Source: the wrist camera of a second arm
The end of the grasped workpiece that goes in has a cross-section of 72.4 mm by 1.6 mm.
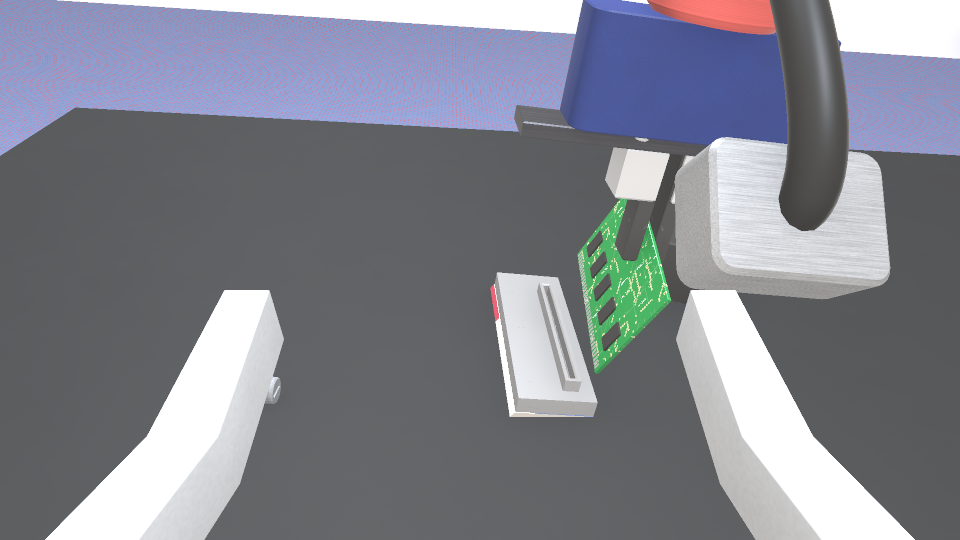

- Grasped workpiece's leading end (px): (586, 309)
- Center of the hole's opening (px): (558, 326)
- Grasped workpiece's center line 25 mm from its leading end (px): (615, 276)
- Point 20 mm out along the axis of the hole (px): (567, 292)
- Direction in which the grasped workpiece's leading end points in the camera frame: [-0.40, 0.63, 0.67]
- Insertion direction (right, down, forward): [-0.14, 0.84, 0.52]
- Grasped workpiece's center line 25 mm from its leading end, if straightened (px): (599, 264)
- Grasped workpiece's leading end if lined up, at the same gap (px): (563, 305)
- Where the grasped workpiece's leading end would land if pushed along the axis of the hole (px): (580, 330)
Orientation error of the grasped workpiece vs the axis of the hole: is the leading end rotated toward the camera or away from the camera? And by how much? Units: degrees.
10 deg away
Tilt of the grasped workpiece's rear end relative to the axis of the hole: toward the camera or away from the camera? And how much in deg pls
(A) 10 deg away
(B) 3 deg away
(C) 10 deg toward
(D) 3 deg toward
C
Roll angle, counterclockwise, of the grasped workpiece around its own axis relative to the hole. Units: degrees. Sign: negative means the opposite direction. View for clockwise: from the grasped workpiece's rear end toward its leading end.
0
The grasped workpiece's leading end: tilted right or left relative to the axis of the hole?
Left
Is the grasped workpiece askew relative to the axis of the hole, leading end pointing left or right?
Left
